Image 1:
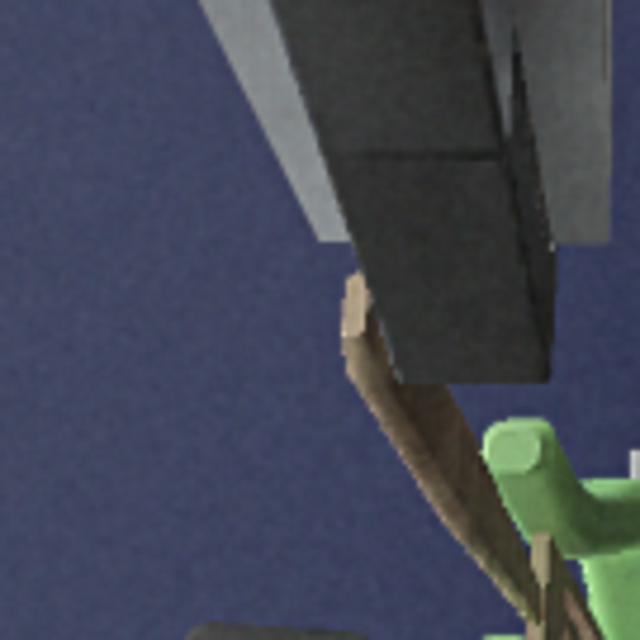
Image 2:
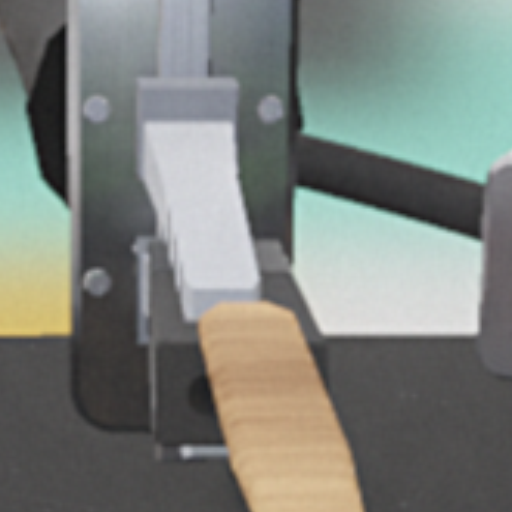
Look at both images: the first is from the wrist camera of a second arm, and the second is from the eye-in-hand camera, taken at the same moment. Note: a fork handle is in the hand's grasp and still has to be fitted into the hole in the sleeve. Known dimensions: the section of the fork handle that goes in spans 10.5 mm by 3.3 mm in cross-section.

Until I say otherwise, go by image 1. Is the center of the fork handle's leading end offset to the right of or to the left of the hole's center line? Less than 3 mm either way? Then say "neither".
Left
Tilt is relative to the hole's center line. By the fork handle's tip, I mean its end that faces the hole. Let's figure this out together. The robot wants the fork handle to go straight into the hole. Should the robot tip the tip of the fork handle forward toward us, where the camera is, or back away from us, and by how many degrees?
Forward toward us, 5 degrees.
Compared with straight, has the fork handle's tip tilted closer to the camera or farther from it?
Farther from the camera.
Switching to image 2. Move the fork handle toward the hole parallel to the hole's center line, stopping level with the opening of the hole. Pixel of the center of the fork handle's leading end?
[238, 297]
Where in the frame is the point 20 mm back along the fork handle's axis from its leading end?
[267, 386]
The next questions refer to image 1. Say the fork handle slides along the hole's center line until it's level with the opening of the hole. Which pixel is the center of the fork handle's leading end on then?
[342, 270]
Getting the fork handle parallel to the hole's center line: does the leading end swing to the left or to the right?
Right
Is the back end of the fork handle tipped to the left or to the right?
right
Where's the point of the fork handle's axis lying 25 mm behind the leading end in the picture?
[431, 432]
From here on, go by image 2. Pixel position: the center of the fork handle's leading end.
[242, 310]
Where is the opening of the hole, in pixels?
[241, 395]
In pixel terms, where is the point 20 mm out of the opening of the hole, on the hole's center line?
[255, 451]
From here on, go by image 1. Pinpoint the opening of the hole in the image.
[480, 277]
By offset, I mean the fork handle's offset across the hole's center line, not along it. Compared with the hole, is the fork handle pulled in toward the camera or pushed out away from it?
Pushed out
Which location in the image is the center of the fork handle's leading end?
[355, 304]
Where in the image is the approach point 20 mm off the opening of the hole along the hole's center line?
[504, 377]
